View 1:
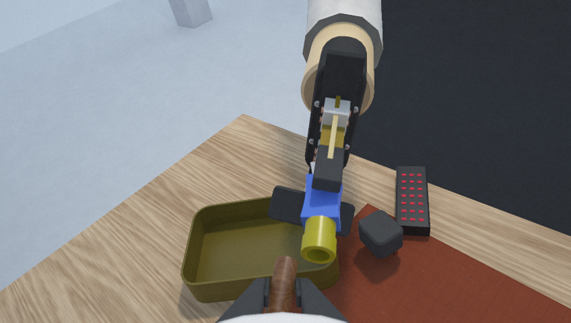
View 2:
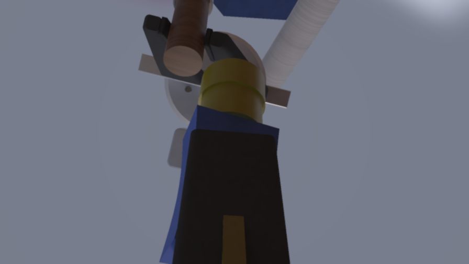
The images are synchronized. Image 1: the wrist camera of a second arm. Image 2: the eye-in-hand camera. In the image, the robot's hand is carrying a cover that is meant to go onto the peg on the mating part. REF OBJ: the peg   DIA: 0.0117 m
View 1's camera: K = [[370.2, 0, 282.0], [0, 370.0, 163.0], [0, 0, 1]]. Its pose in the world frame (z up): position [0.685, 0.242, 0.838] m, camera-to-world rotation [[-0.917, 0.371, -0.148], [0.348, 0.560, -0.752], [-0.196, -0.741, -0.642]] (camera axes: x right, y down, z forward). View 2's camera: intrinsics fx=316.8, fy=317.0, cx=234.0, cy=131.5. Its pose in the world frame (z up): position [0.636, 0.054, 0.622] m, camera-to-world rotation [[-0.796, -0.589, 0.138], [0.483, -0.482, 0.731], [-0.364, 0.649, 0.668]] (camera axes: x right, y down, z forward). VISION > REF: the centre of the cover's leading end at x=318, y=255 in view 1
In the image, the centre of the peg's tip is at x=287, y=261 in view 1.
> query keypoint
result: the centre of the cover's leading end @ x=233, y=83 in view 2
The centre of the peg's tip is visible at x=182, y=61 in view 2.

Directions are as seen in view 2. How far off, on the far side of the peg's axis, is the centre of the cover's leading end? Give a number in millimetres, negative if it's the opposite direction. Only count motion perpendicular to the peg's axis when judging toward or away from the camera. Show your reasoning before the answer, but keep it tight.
View 2: leading end at x=233, y=83, peg at x=182, y=61
View 1: leading end at x=318, y=255, peg at x=287, y=261
Let g be the gap along the axis, d the offset away from view 2's camera, and s the offset to the right in view 2
s ≈ 15.4 mm
In view 2 it looks 3.0 mm out along the axis: 0.66 g + 0.75 d - 0.09 s = 3.0
In view 1 it looks 6.1 mm out along the axis: 0.91 g + 0.42 d + 0.03 s = 6.1
Solving: g = 5.9 mm, d = 0.7 mm
Final answer: 0.7
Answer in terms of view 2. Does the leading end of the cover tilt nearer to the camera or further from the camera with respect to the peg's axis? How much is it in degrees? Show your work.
Leading end at x=233, y=83
10 mm back along its center line: x=231, y=107
If it were straight, that would be at x=232, y=108
The difference has a component of 0.8 px nearer to the camera
At about 2.46 px/mm, that's 0.8 / 2.46 = 0.3 mm
Its tail end leans asin(0.3 / 10) = 2° that way, so its leading end points further from the camera
Final answer: 2° further
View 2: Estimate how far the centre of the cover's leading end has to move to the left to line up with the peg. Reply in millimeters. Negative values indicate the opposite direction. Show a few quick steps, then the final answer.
Leading end at x=233, y=83, peg at x=182, y=61
Gap along the axis ≈ 6.1 mm
Pushed straight on, it lands at x=233, y=69
Its miss has a component of 51.3 px to the right
Scale that way ≈ 3.33 px/mm
Offset = 51.3 / 3.33 = 15.4 mm
Final answer: 15.4
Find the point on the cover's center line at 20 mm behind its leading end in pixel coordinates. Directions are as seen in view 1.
x=320, y=223
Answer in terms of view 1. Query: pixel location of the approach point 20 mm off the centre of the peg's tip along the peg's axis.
x=293, y=228
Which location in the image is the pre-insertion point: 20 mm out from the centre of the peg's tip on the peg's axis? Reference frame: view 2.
x=174, y=112
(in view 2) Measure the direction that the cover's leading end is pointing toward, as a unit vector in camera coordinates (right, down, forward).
[0.05, -0.77, 0.64]
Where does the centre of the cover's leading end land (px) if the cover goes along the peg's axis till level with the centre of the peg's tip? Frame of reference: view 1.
x=316, y=266
